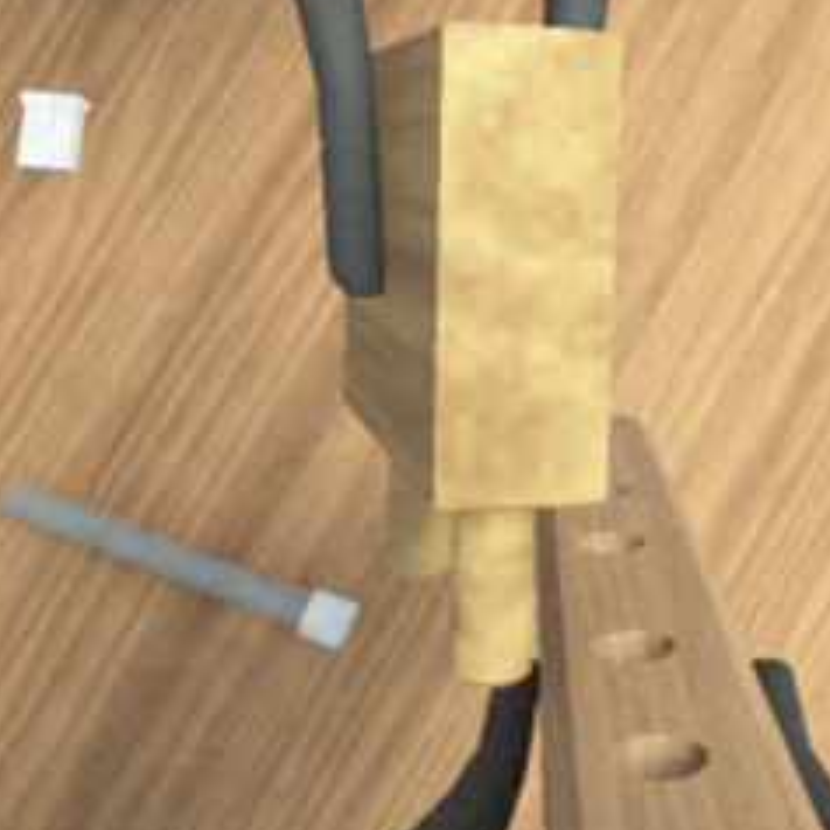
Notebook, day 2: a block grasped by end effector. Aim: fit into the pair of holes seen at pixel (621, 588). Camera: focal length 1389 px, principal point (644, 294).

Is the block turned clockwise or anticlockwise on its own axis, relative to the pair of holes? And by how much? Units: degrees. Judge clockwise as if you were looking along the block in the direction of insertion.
15° anticlockwise
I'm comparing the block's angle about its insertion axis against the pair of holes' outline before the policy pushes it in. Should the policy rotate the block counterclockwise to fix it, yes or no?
No.
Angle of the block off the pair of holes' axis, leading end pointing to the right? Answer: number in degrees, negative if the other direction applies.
-2
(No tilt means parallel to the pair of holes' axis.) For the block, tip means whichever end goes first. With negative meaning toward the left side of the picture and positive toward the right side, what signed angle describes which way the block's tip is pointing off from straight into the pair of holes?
-2°
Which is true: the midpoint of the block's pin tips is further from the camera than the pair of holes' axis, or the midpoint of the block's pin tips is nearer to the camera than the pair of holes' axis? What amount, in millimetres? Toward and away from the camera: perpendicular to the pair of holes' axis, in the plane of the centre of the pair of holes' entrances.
8 mm nearer
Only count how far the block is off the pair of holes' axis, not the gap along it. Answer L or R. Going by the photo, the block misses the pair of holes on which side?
L
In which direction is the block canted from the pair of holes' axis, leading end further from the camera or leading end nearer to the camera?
nearer
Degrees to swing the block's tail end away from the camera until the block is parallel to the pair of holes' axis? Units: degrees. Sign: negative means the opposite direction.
-2
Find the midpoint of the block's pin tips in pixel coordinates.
(450, 616)
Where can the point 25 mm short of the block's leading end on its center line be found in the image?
(456, 349)
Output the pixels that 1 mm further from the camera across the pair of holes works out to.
3.4
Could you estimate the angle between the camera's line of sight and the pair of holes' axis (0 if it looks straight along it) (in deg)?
71
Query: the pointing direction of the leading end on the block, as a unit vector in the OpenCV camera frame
[-0.04, 1.00, 0.09]
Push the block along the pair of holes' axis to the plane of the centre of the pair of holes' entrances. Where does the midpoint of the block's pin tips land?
(450, 622)
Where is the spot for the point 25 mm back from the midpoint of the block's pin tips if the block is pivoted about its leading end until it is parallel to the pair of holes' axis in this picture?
(444, 350)
